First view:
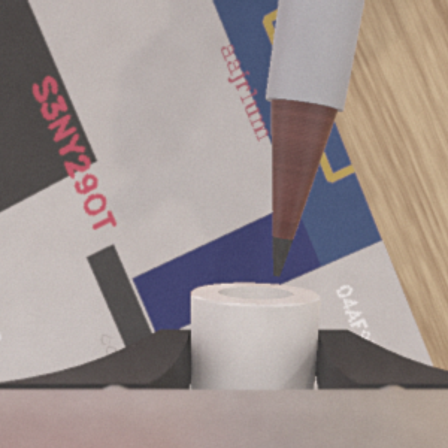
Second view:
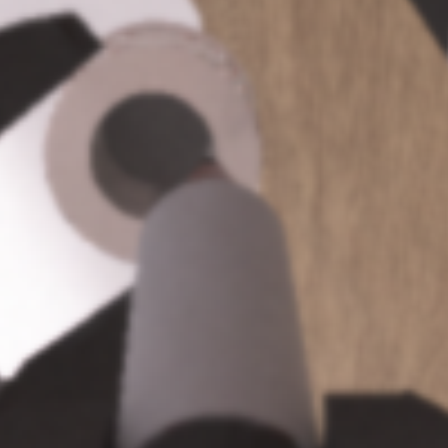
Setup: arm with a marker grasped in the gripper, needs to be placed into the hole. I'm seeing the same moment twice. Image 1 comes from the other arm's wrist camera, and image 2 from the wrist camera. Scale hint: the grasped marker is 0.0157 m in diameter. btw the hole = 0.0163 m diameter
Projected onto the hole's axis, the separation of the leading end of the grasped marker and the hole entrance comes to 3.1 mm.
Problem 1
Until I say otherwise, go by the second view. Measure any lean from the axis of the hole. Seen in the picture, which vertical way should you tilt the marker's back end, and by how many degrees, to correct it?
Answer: Up, 9°
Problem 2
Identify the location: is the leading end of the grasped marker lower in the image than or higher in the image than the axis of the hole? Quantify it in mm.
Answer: 0 mm
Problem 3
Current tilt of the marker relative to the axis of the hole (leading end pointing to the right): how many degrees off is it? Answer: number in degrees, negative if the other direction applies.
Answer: 1
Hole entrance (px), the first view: [255, 292]
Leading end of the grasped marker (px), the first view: [276, 275]
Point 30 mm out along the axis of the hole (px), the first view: [260, 143]
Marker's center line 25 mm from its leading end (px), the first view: [295, 157]
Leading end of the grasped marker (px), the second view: [210, 162]
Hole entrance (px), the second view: [153, 157]
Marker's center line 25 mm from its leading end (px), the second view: [212, 223]
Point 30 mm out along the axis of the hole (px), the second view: [147, 189]
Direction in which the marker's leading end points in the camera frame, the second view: [-0.02, -0.47, 0.88]
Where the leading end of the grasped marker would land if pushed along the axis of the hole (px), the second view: [209, 159]
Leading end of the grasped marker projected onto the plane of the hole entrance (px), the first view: [276, 289]
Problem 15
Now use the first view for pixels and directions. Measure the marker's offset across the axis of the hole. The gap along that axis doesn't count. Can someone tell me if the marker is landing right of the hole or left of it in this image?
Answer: It's landing right of it.
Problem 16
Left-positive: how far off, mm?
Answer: -5 mm
